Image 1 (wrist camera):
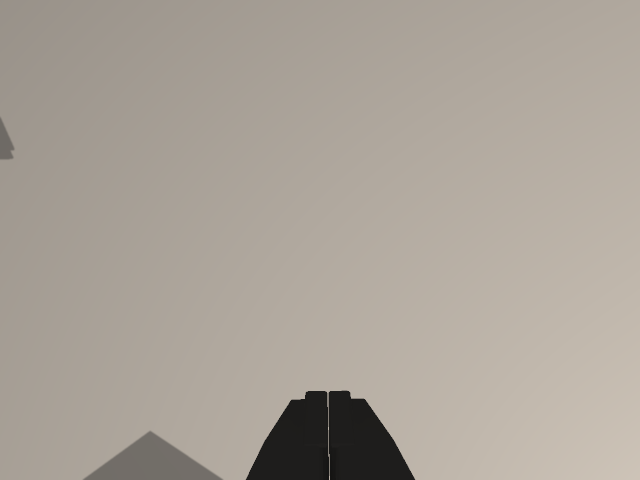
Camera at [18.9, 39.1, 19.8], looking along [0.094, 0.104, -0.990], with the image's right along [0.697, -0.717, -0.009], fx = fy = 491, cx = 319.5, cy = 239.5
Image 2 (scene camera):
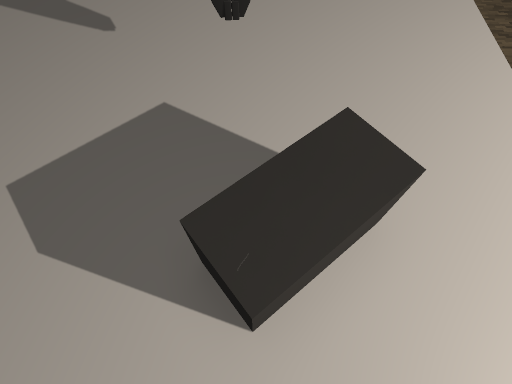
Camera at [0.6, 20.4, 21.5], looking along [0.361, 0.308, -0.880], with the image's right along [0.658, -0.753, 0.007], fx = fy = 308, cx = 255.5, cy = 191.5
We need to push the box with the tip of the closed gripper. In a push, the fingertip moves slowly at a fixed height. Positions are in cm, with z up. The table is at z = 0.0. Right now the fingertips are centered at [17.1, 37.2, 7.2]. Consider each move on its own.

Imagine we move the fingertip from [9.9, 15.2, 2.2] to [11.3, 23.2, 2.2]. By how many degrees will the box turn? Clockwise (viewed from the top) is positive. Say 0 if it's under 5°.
-32

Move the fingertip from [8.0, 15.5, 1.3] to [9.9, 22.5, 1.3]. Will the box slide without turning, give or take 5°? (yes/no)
no

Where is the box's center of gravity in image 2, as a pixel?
[299, 222]

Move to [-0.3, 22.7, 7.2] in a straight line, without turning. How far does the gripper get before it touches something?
About 14.9 cm

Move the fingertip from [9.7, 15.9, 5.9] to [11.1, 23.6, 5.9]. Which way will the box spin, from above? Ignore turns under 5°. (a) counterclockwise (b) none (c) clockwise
a

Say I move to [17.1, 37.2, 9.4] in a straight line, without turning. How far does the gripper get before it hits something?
All the way
